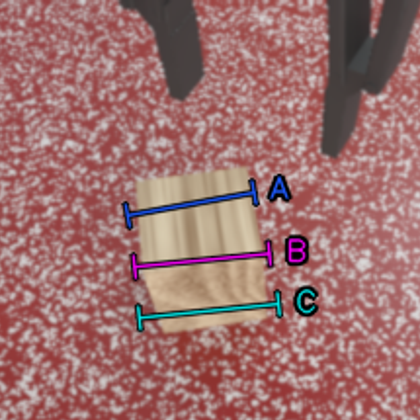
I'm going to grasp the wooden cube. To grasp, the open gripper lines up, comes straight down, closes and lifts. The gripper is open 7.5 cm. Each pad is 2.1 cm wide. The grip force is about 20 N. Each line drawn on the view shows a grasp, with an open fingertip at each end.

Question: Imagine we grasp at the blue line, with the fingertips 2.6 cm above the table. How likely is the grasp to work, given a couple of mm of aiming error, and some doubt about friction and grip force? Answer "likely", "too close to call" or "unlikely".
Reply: unlikely
